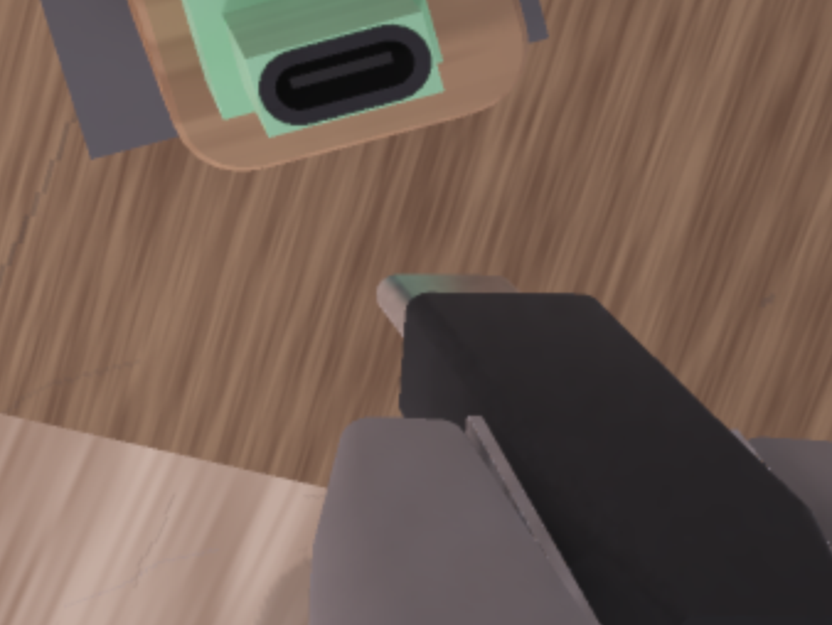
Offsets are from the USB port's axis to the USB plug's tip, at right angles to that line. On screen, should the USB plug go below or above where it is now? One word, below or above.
above
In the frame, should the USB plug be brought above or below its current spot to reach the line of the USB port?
Above
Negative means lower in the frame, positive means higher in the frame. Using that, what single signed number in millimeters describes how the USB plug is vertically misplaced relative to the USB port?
-9.3 mm
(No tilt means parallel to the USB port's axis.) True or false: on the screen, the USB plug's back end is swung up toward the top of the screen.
True
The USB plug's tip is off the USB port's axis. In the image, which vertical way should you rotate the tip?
Up
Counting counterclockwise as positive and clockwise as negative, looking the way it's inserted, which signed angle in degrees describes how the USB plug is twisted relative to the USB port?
-19°
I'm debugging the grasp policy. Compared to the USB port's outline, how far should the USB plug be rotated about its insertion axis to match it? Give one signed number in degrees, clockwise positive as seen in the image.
-19°
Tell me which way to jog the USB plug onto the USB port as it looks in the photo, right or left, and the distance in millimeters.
Left, 3.8 millimeters
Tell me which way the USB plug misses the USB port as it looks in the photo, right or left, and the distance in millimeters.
Right, 3.8 millimeters
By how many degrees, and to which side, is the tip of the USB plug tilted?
5° to the left
